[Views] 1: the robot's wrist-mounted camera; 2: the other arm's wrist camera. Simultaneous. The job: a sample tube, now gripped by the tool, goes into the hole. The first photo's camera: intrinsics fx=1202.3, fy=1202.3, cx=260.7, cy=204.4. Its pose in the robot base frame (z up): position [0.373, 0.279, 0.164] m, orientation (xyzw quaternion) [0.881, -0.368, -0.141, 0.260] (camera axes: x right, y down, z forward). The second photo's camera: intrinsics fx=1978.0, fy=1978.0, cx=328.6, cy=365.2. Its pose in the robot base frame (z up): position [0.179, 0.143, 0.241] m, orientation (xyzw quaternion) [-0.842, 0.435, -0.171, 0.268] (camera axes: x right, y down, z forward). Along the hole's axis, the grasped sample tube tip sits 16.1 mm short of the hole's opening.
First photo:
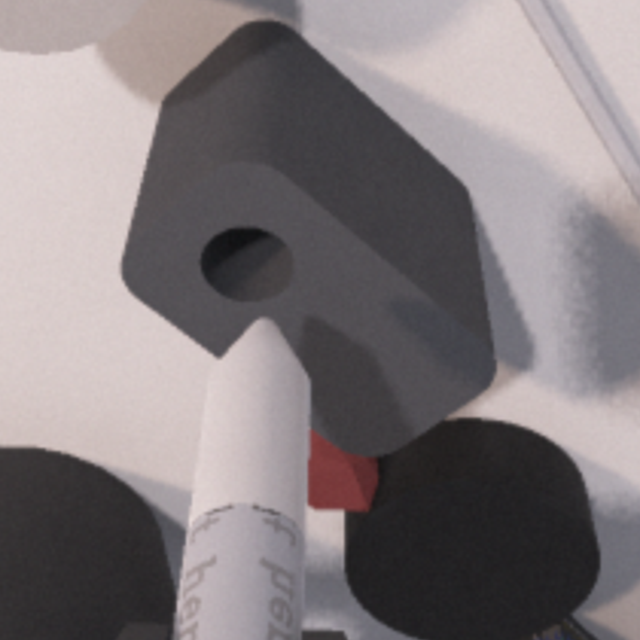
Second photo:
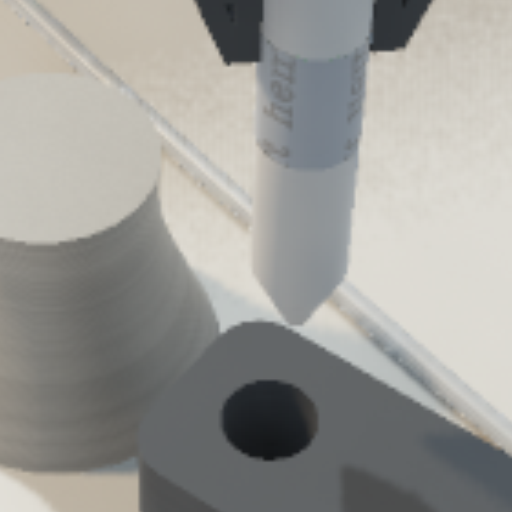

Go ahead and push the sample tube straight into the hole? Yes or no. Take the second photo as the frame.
No. Shift the sample tube 2.4 mm to the left and 3.8 mm toward the viewer. Then push it straight in.
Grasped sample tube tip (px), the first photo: (264,327)
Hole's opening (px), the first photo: (247,265)
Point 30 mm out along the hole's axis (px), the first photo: (228,431)
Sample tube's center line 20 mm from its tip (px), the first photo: (253,453)
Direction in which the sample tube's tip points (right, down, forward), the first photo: [0.06, -0.56, 0.83]
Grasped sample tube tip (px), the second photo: (295,316)
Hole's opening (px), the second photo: (269,419)
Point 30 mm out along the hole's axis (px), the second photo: (277,265)
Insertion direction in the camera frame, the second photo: [-0.05, 0.60, 0.80]
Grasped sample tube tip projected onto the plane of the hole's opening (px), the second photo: (290,396)
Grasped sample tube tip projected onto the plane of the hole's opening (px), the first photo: (271,246)
